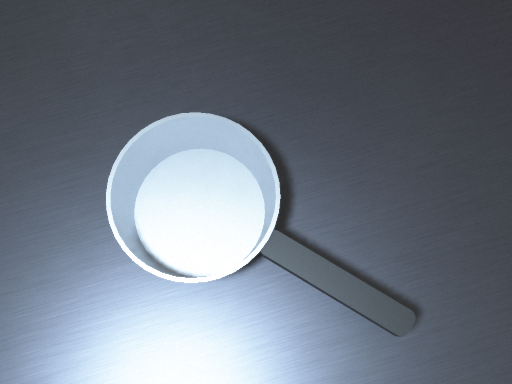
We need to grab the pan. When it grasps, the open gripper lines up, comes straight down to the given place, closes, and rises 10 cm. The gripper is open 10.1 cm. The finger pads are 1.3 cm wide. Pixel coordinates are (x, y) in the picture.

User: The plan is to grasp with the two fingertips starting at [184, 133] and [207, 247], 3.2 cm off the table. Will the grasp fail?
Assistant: Yes.
